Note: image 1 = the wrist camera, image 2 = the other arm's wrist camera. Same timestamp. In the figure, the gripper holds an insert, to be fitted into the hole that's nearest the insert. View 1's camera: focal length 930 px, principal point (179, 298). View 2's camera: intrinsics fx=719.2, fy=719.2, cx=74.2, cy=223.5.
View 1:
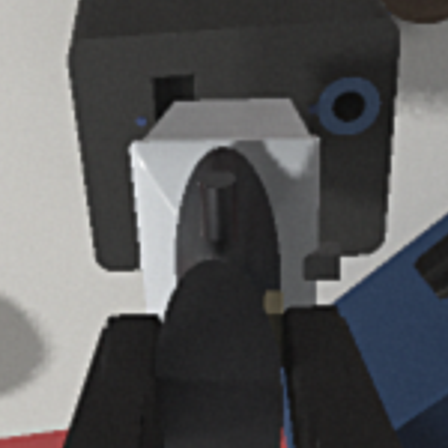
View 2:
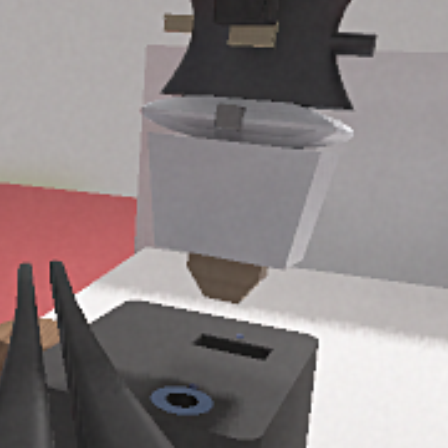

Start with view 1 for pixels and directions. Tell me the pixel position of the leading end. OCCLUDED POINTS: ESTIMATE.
(236, 149)

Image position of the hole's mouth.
(176, 118)

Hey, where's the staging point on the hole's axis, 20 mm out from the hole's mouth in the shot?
(178, 163)

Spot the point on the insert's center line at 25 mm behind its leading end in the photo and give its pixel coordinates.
(232, 211)

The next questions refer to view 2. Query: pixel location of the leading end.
(222, 299)

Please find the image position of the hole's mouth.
(231, 346)

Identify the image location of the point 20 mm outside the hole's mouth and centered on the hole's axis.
(238, 269)

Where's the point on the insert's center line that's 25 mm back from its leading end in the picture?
(238, 192)

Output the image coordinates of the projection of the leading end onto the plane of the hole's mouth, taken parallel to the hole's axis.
(217, 361)

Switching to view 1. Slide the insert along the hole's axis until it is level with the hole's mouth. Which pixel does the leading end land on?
(230, 115)

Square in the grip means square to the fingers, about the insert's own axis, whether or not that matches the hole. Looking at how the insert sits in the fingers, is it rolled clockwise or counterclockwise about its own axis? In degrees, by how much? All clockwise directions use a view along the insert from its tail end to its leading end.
0°

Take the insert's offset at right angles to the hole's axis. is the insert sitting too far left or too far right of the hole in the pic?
too far right

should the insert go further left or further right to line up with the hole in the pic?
further left

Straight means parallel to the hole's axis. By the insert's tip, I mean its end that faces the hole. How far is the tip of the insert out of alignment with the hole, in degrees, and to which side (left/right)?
6 degrees, right

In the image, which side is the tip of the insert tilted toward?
Right

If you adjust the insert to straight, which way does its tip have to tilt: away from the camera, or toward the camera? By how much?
Toward the camera, 2 degrees

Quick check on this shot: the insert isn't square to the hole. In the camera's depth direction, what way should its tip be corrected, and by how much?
Toward the camera, 2°
